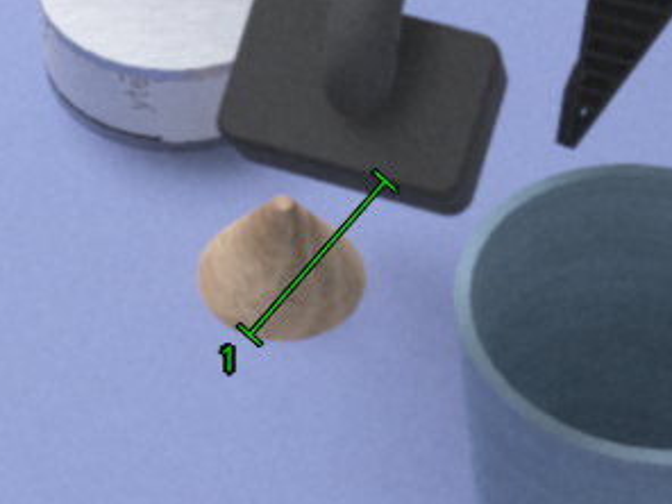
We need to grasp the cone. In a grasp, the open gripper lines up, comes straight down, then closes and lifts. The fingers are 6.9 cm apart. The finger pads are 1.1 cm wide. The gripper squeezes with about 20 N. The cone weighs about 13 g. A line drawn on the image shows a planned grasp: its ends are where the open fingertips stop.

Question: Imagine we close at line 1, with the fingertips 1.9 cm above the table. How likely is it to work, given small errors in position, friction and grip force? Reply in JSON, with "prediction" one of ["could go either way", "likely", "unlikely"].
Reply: {"prediction": "unlikely"}
